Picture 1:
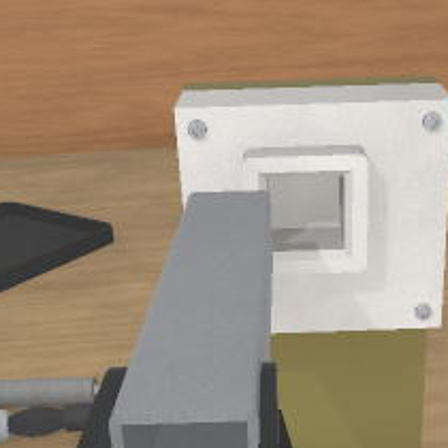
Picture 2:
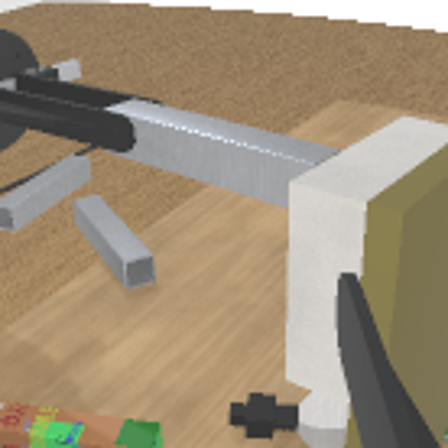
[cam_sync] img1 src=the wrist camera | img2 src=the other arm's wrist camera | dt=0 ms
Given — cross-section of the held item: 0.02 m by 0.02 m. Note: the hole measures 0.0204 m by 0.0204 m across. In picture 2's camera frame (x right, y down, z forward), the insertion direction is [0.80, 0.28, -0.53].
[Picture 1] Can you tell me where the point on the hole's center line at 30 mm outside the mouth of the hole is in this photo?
x=310, y=259
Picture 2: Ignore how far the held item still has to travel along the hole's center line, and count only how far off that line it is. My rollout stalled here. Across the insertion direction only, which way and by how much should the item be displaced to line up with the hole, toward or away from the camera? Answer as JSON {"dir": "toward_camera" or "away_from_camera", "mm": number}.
{"dir": "toward_camera", "mm": 16.4}
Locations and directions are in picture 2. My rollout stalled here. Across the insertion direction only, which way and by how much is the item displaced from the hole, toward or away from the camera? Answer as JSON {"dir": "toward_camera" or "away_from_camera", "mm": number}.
{"dir": "away_from_camera", "mm": 16.4}
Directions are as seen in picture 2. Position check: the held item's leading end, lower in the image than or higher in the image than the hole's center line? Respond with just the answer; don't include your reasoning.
Higher
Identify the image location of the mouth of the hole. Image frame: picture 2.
x=328, y=213
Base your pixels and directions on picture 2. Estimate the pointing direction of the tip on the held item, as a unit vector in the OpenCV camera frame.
[0.80, 0.30, -0.53]
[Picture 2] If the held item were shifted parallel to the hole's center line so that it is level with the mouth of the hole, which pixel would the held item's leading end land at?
x=356, y=191
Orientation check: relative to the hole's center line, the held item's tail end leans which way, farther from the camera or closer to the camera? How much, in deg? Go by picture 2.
0°
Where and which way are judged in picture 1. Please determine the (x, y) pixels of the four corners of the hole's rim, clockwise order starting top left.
x=265, y=180, x=345, y=177, x=345, y=251, x=269, y=254
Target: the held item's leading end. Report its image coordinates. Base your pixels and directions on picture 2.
x=326, y=183
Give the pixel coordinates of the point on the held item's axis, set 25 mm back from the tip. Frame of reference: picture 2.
x=269, y=166
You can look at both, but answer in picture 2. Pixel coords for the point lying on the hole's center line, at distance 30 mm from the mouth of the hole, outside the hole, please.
x=254, y=192
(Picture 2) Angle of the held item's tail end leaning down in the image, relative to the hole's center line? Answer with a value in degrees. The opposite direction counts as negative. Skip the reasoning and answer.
-1
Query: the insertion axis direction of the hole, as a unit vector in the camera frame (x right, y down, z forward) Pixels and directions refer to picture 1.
[-0.03, -0.46, 0.89]
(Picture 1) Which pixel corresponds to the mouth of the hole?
x=306, y=216
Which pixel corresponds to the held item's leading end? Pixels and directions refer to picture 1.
x=231, y=230
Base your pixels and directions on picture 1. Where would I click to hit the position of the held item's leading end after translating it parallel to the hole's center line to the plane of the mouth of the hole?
x=233, y=214
